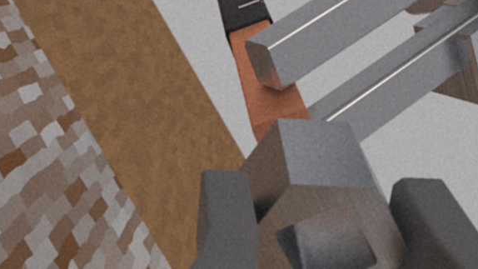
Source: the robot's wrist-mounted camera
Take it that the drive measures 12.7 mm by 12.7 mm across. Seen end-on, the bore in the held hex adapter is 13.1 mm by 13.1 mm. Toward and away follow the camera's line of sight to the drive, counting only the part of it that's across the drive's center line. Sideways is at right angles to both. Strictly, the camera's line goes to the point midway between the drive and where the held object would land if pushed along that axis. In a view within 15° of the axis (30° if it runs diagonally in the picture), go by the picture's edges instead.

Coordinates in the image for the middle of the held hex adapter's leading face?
(306, 172)

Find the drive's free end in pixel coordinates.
(287, 141)

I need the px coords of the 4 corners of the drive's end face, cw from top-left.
(250, 127), (306, 107), (323, 155), (269, 173)

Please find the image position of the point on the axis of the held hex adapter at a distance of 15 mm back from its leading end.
(318, 217)

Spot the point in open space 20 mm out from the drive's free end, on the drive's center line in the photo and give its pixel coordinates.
(305, 194)

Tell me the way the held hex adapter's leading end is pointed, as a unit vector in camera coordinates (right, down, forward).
[0.06, -0.34, 0.94]

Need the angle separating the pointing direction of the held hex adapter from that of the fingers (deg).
4

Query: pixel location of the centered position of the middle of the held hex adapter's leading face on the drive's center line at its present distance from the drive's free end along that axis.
(300, 179)

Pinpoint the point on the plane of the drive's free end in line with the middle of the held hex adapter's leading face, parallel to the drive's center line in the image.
(293, 134)

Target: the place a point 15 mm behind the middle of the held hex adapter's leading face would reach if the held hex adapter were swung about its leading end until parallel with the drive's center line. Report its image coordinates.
(323, 219)

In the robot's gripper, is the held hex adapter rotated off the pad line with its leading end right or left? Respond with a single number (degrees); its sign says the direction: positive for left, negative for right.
-4

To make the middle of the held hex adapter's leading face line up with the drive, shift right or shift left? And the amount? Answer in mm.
1.7 mm left

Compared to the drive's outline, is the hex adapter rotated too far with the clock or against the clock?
against

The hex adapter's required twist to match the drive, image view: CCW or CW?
CW

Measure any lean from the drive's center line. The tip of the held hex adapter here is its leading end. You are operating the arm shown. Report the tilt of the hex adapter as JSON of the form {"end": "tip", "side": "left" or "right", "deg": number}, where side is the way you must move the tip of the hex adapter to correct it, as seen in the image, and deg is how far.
{"end": "tip", "side": "left", "deg": 3}

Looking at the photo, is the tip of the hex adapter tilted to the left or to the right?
To the right.

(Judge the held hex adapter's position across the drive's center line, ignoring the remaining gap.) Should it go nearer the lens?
No

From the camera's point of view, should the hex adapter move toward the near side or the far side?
Toward the far side.

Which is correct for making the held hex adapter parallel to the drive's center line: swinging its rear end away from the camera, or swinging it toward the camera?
Away

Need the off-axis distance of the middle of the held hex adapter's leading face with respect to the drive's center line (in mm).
2.0
